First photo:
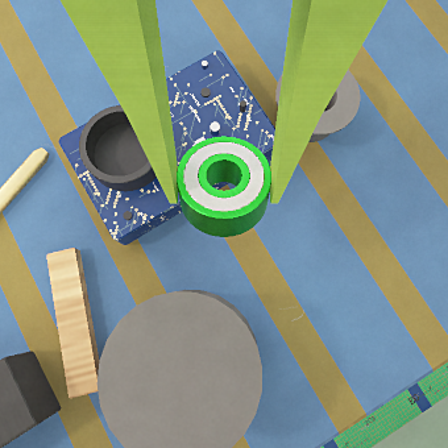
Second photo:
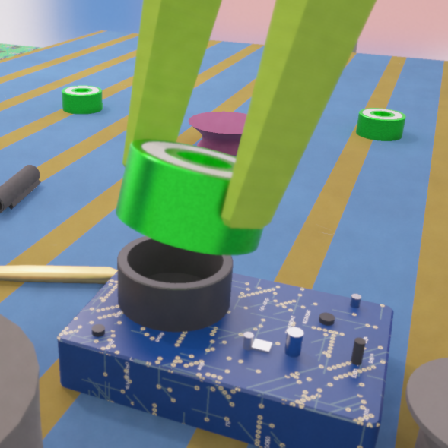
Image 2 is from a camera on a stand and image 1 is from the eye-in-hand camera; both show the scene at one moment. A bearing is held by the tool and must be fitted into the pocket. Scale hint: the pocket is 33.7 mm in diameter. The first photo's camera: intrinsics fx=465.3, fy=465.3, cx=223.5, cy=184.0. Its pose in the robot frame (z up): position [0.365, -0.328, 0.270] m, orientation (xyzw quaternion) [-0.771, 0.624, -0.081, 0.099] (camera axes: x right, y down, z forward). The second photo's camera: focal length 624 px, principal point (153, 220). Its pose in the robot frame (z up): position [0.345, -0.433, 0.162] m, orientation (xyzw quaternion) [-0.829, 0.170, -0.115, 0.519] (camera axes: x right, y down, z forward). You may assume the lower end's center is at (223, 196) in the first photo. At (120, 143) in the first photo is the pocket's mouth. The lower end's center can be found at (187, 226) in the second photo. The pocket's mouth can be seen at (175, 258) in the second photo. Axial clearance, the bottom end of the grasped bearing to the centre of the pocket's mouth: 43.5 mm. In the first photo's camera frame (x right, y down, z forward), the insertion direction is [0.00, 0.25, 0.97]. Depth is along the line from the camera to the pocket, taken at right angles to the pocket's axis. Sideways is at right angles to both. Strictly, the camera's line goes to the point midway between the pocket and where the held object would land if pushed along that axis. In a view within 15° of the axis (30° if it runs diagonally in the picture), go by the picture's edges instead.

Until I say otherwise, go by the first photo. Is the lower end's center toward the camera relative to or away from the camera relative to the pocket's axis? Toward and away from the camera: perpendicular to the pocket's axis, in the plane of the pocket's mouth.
Toward
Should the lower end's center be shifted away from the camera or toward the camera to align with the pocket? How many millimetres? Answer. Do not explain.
54.1 mm away
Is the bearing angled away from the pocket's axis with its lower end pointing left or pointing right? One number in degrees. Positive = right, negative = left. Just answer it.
-6.0
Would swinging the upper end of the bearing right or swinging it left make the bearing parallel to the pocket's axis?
Left
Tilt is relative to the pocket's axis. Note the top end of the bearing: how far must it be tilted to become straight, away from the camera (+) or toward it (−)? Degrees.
-13.8°
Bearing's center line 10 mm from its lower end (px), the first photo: (224, 183)
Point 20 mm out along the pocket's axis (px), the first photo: (110, 127)
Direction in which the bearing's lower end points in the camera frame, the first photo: [0.00, 0.50, 0.87]
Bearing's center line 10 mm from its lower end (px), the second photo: (197, 184)
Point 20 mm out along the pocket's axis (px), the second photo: (176, 206)
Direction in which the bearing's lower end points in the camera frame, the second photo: [-0.23, 0.93, 0.28]
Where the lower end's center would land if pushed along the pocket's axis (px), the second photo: (180, 376)
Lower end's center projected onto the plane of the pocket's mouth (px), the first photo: (223, 217)
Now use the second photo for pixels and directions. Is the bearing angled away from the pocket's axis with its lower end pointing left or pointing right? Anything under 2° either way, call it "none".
Left
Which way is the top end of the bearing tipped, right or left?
It's tipped right.
